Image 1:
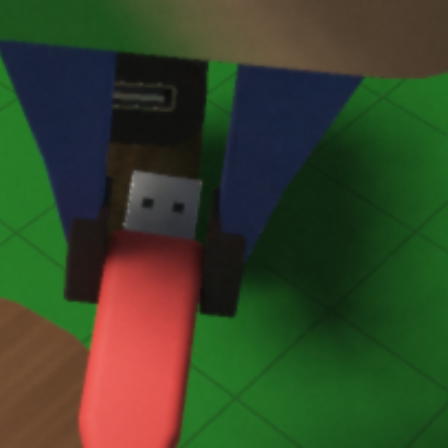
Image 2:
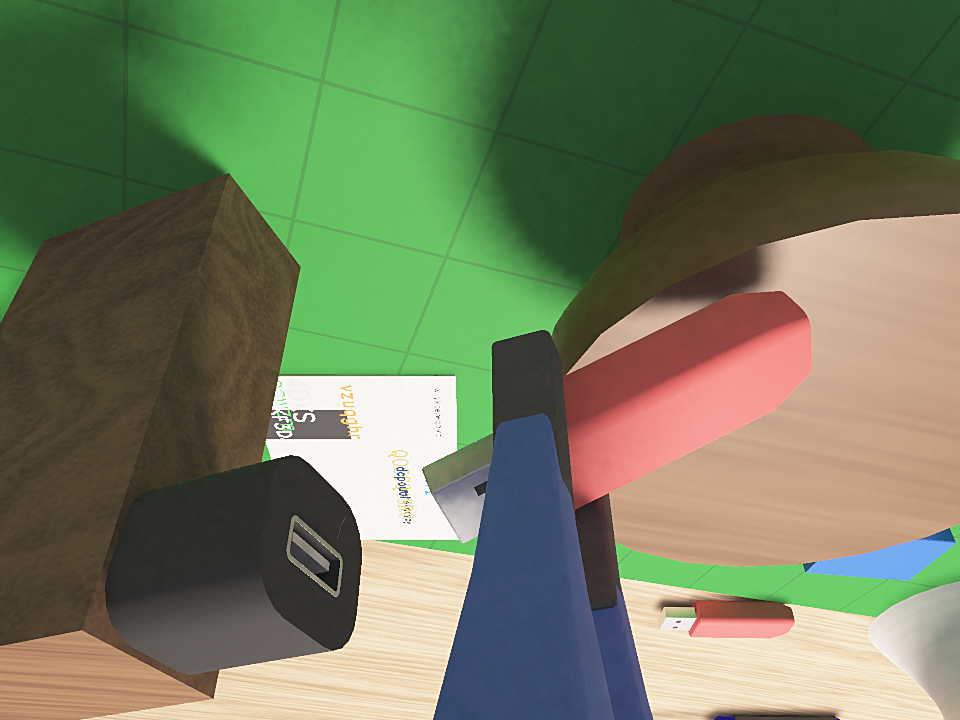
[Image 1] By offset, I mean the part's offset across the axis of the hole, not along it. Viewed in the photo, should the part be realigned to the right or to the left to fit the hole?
Left

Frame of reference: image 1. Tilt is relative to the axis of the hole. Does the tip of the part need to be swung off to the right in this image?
No.

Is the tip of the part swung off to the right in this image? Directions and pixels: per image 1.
Yes.

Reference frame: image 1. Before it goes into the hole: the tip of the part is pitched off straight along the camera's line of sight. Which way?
Toward the lens

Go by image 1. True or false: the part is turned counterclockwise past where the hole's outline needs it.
False

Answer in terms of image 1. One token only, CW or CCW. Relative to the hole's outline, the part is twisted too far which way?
CW

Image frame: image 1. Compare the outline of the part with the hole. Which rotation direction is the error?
Clockwise
